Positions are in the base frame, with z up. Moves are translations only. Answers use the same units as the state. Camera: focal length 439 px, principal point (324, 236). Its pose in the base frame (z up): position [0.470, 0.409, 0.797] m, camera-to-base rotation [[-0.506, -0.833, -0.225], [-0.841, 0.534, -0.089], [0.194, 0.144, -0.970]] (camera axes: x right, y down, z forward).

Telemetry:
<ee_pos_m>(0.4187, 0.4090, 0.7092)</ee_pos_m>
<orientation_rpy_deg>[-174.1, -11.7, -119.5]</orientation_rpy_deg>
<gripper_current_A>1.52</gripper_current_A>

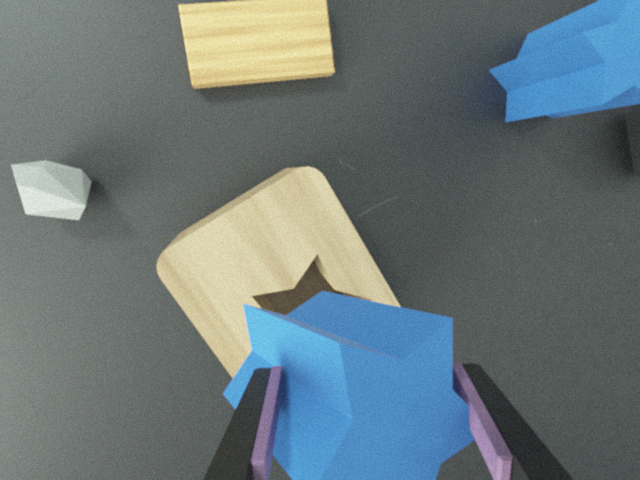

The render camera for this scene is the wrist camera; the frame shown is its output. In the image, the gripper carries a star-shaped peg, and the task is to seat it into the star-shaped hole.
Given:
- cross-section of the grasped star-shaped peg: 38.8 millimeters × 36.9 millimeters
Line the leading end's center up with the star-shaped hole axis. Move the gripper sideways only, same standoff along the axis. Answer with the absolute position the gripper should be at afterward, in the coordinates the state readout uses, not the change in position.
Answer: (0.4154, 0.3987, 0.7092)
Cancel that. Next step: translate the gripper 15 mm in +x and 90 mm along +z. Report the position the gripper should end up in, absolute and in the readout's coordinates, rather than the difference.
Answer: (0.4337, 0.4090, 0.7992)
